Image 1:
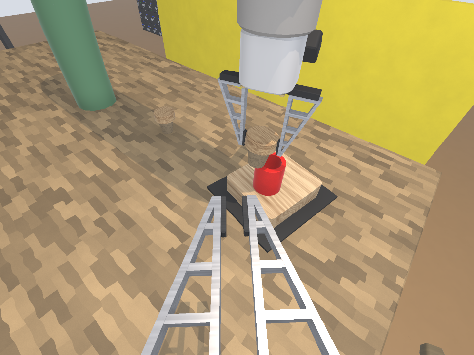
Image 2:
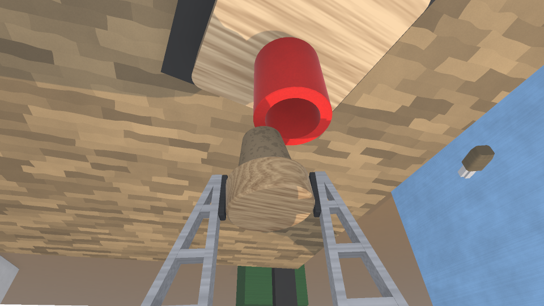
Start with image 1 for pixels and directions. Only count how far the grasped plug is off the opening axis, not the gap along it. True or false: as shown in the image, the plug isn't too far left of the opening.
False

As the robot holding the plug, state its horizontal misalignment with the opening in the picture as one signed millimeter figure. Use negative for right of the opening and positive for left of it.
+17 mm

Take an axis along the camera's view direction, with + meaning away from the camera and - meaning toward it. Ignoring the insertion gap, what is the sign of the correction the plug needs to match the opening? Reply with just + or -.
+

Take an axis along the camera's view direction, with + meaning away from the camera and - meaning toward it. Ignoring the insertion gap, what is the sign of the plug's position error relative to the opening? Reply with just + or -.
-

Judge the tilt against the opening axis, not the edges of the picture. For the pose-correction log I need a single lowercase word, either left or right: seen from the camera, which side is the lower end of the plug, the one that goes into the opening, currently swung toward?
left

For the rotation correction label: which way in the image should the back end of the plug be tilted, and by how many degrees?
Left, 5.2°
